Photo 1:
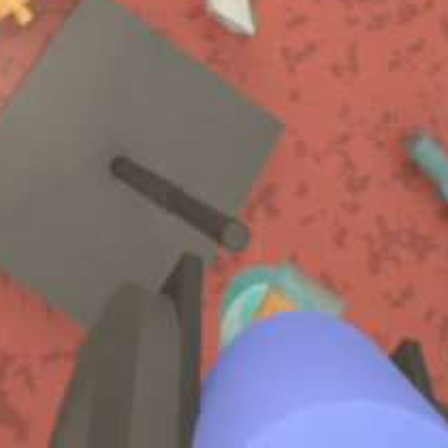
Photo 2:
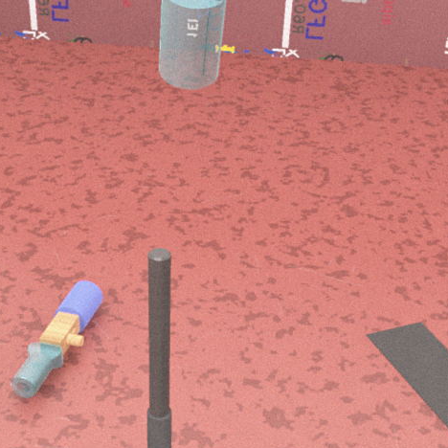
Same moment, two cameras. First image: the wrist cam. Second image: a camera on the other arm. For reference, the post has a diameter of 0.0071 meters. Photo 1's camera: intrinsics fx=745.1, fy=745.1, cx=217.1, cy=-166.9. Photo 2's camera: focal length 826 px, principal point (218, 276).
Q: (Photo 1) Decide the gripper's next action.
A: Tilt the held part's rear end 17° to the right and 6° toward the bottom of the picture, pivoting on its leading end. Move the held part 16.2 mm to the right. Then slide it straight on.
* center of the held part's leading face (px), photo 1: (263, 315)
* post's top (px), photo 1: (237, 238)
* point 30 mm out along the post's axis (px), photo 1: (281, 265)
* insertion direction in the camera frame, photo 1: [-0.29, 0.30, 0.91]
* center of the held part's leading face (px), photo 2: (188, 71)
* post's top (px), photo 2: (159, 252)
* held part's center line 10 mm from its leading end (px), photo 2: (191, 37)
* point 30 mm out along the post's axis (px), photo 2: (159, 163)
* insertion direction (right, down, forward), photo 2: [-0.04, 0.83, 0.55]
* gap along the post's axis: 62.3 mm
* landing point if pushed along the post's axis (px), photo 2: (184, 279)
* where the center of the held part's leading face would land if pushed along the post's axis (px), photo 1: (173, 242)
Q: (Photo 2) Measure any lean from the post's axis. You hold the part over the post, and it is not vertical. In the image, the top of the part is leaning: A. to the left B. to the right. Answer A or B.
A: B
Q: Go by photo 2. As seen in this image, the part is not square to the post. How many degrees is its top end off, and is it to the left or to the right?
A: 2 degrees, to the right
